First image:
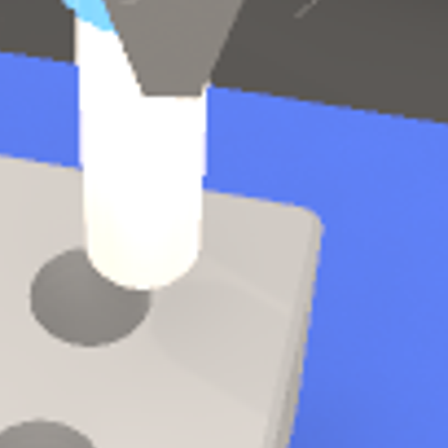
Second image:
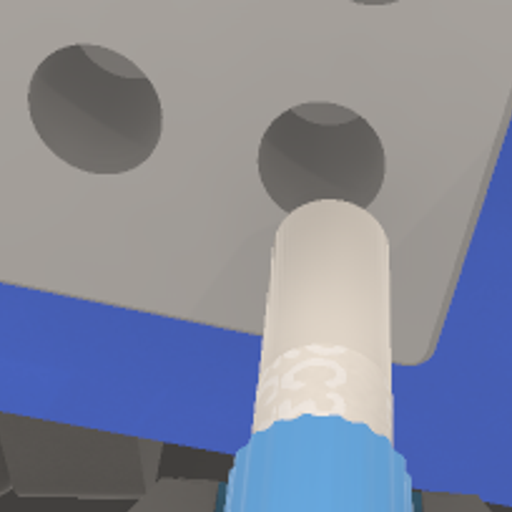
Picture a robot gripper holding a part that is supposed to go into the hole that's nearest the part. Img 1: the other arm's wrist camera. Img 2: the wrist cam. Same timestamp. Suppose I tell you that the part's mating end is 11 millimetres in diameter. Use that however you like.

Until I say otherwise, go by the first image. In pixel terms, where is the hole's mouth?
x=90, y=295
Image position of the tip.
x=142, y=247
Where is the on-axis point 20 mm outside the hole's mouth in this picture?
x=85, y=161
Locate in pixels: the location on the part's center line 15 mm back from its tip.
x=142, y=141
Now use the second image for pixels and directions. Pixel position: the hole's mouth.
x=321, y=164
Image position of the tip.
x=331, y=248
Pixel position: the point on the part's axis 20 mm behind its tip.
x=325, y=373
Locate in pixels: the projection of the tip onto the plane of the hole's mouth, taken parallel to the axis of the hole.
x=333, y=214
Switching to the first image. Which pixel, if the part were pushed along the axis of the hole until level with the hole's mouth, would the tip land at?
x=142, y=287
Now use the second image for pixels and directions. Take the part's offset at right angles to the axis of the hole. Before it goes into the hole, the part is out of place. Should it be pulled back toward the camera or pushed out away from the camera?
Pulled back
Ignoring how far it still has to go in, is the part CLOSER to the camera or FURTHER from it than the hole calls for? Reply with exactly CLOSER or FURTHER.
FURTHER
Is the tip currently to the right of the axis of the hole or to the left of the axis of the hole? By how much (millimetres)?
1.3 mm right
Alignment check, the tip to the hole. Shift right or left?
Left
